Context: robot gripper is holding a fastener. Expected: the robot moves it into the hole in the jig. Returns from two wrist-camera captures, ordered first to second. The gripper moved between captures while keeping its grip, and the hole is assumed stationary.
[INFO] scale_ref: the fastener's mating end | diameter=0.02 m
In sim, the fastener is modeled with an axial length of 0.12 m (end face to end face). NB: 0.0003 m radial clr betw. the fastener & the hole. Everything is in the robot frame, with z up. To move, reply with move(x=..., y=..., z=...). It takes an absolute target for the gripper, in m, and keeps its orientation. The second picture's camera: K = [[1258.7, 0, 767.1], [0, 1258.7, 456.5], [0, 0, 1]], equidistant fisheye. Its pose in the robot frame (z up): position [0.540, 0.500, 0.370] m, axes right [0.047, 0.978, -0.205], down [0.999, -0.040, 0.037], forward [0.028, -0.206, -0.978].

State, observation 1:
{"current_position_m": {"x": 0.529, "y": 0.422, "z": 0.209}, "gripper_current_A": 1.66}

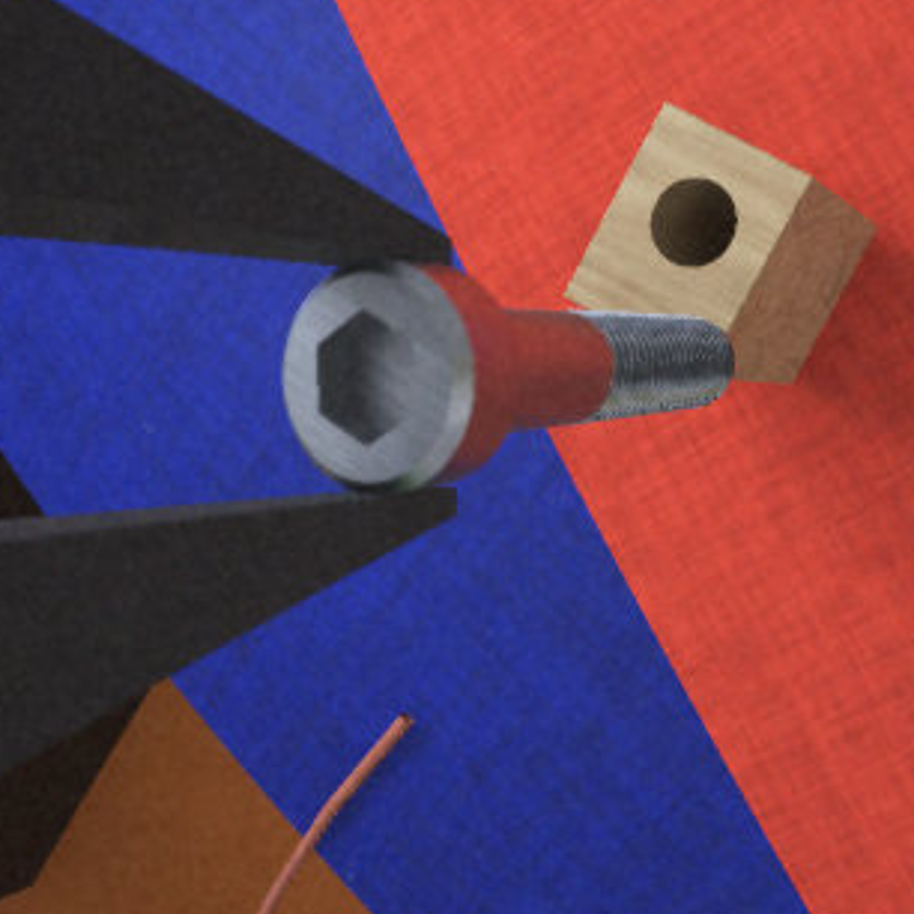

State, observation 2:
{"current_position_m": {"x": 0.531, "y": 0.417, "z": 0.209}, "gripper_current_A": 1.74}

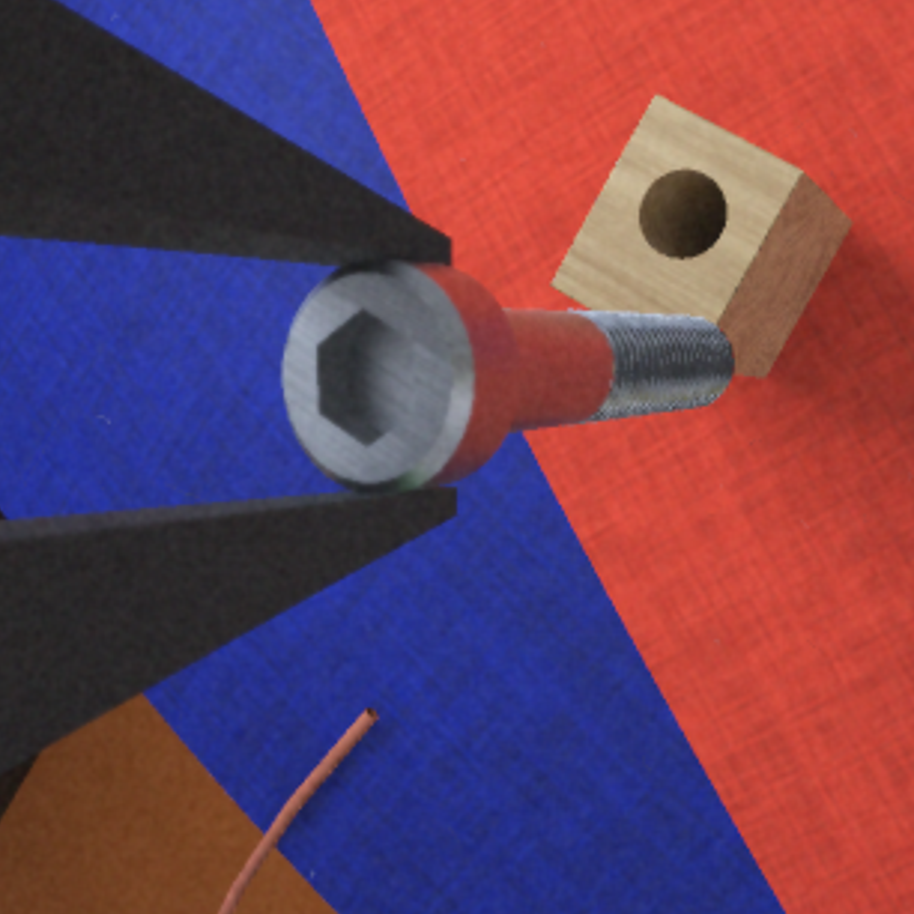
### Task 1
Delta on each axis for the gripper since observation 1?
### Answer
{"x": 0.002, "y": -0.005, "z": 0.000}

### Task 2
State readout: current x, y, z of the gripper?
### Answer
{"x": 0.531, "y": 0.417, "z": 0.209}
